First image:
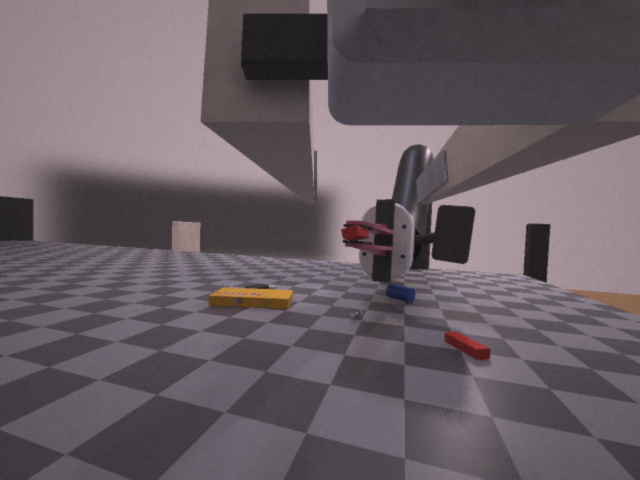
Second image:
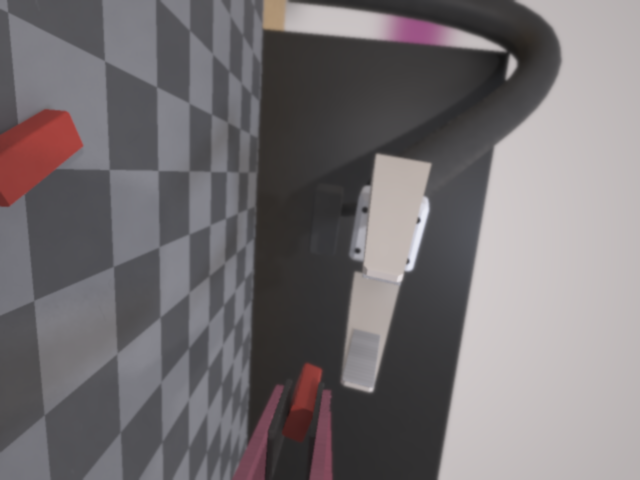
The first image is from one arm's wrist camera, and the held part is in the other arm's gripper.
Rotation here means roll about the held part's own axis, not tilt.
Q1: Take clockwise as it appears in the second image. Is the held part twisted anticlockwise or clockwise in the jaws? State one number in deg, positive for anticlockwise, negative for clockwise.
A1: -17
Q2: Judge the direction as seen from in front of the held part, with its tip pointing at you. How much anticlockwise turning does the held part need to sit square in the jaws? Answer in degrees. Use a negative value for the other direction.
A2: -17
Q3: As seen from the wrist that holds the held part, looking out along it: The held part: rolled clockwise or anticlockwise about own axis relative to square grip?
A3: clockwise
